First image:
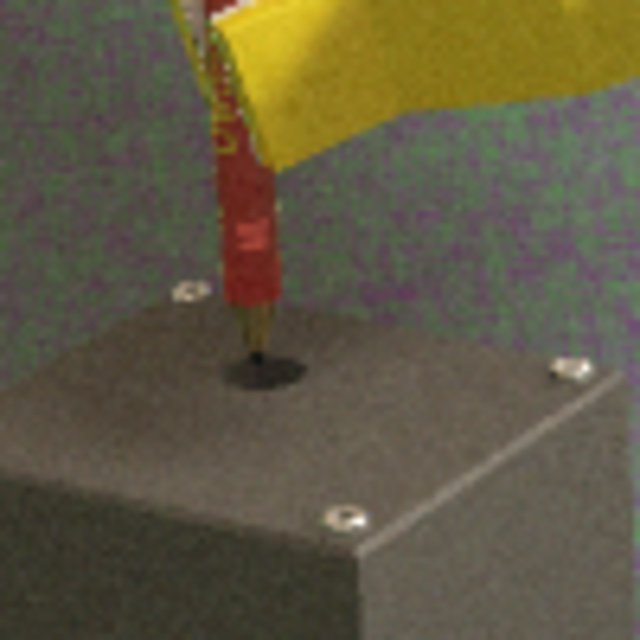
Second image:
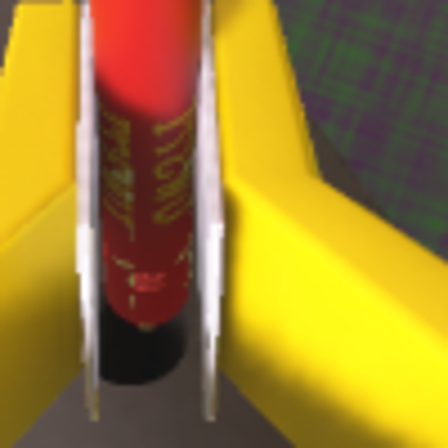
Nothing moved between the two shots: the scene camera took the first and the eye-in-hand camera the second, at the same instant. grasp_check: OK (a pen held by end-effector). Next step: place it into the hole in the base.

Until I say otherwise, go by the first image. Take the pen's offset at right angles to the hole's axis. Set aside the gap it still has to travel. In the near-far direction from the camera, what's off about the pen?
It's too far from the camera.
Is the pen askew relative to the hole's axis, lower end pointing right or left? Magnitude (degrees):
0 deg
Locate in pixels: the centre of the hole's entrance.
(263, 373)
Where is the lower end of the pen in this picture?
(258, 368)
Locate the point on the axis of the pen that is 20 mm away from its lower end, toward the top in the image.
(248, 229)
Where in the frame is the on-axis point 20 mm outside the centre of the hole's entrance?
(253, 233)
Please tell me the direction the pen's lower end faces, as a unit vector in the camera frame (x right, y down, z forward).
[0.05, 0.92, 0.38]
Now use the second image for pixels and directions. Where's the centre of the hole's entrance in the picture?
(130, 330)
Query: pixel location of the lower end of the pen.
(147, 329)
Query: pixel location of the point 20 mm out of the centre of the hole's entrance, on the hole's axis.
(128, 244)
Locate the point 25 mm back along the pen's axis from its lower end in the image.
(147, 219)
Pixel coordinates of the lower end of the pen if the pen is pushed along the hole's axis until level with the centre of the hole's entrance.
(147, 330)
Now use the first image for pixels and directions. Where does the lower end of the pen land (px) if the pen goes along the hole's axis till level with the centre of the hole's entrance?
(258, 369)
